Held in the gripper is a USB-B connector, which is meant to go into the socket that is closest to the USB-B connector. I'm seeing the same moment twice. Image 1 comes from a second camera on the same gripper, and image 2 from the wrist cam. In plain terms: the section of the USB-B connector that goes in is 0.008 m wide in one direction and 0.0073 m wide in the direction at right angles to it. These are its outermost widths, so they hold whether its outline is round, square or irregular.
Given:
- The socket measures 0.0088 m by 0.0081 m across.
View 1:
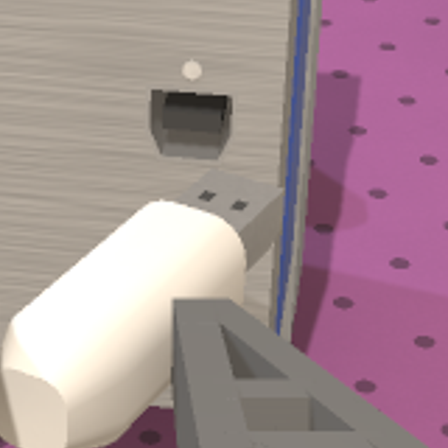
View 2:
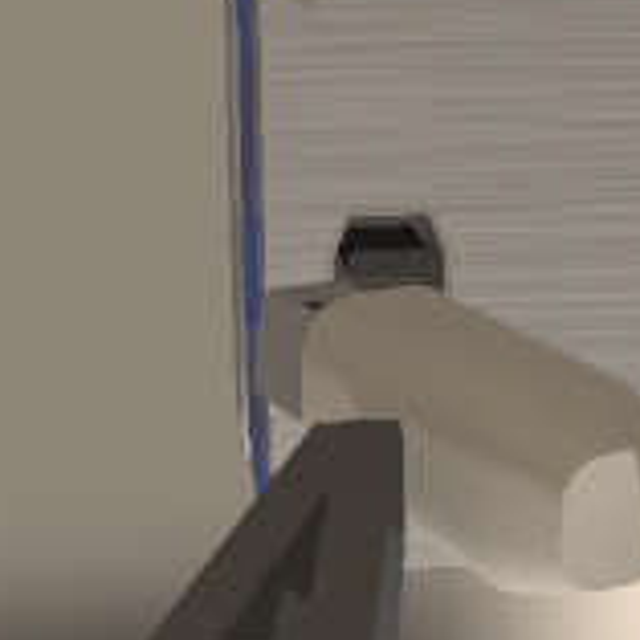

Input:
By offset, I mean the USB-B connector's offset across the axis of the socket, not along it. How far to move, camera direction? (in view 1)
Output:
2.3 mm away from the camera.
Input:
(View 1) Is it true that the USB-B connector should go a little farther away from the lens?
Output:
Yes
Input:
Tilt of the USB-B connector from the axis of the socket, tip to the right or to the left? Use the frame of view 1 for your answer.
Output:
right
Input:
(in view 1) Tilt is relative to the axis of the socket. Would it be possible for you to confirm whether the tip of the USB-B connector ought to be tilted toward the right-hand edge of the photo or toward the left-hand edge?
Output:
It ought to be tilted toward the left-hand edge.
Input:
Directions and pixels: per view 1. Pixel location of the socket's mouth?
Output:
(190, 125)
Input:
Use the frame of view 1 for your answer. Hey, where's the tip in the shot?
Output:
(246, 209)
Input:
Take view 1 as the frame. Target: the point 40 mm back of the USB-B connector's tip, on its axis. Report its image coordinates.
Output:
(36, 405)
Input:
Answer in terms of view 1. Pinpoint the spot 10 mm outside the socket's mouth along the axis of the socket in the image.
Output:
(178, 172)
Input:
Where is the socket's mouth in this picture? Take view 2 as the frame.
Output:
(389, 266)
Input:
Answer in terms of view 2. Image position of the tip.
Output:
(305, 333)
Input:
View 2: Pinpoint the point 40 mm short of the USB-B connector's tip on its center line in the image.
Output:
(608, 512)
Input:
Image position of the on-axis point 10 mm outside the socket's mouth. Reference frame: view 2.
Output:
(404, 291)
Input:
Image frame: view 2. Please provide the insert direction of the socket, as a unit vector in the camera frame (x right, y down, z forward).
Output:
[-0.17, -0.32, 0.93]
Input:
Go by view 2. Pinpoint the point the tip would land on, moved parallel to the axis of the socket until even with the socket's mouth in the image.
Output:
(290, 283)
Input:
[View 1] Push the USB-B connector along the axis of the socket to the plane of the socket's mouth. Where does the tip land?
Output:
(264, 123)
